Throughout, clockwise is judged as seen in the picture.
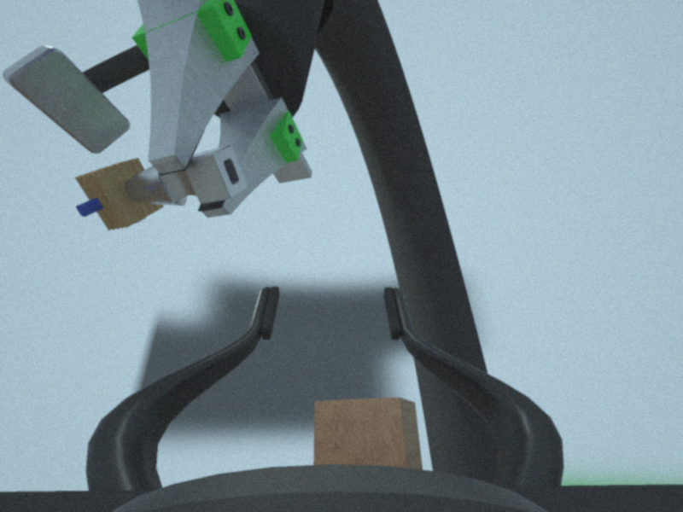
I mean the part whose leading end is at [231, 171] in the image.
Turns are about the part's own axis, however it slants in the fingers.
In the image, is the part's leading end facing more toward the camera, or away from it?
Toward
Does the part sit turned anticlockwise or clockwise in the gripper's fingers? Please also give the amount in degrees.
Clockwise, 28 deg
